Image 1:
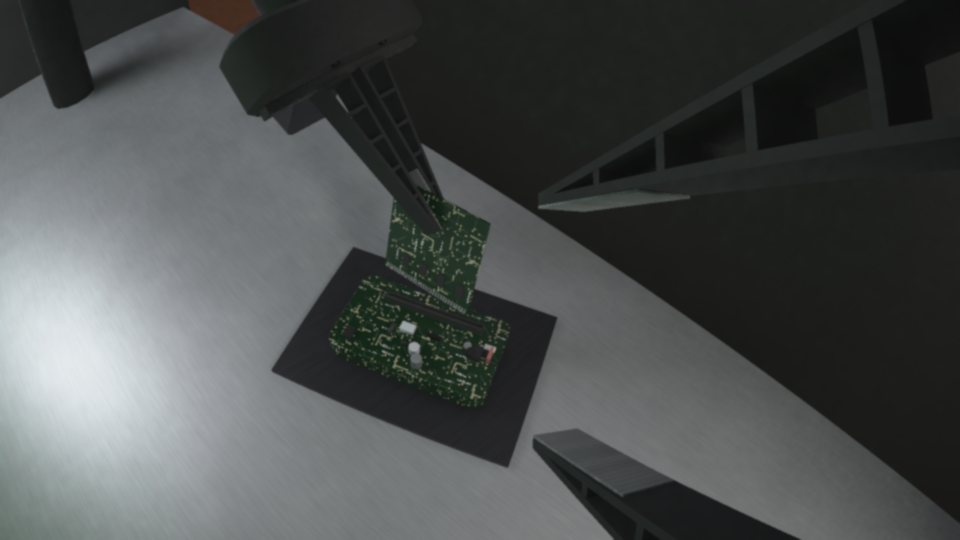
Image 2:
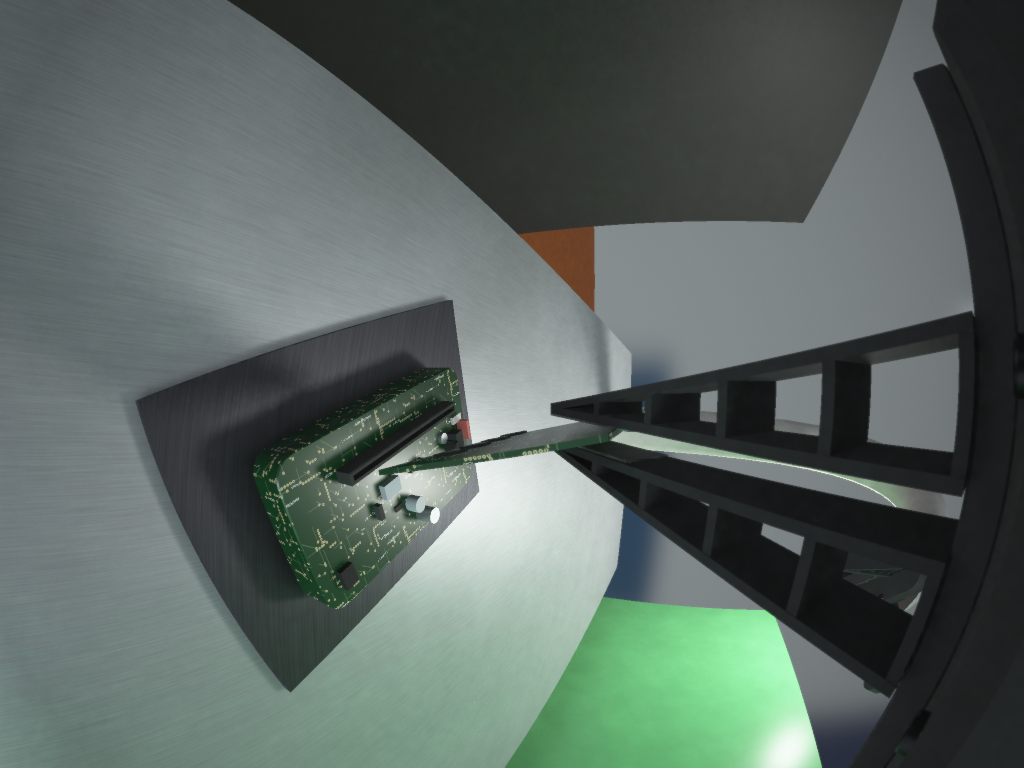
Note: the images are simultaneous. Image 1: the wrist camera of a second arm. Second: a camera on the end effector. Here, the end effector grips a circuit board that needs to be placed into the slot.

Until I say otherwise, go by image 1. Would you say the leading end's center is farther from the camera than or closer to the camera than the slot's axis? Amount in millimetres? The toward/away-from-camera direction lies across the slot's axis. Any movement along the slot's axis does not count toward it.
1.7 mm farther
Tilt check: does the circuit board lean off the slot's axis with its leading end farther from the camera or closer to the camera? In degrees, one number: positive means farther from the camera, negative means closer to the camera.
-13
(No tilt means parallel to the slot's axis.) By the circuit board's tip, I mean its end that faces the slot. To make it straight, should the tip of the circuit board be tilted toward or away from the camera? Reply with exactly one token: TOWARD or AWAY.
AWAY
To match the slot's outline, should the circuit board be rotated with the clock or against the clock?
against
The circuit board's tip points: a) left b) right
a
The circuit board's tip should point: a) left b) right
b
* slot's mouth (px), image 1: (434, 310)
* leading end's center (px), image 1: (424, 289)
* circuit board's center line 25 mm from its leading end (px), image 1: (430, 257)
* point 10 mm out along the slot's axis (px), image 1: (435, 301)
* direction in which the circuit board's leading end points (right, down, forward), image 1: [-0.20, 0.79, 0.58]
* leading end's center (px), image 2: (445, 453)
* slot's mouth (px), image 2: (411, 437)
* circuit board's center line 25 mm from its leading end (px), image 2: (507, 443)
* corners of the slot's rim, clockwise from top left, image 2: (354, 474), (453, 405), (453, 410), (356, 480)
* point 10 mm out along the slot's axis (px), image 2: (432, 440)
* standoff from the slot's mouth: 20.1 mm
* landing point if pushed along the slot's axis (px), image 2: (400, 447)
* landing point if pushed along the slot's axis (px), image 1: (423, 307)
